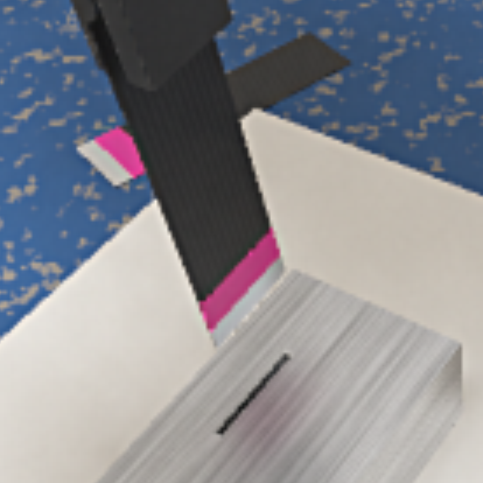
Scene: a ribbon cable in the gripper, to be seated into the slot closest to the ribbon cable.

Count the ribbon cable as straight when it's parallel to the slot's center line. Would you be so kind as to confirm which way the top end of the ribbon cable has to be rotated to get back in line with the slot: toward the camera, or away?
Away

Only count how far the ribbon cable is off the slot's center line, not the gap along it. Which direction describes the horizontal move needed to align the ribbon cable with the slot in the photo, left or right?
Left

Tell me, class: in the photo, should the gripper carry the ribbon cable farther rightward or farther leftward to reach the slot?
It should carry it farther leftward.

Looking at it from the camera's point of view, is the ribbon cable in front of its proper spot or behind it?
behind

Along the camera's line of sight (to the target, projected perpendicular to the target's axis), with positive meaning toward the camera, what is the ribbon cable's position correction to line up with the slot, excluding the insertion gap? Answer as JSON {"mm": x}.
{"mm": 8.5}

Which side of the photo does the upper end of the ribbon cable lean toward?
The left.

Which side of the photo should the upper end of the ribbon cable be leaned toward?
The right.
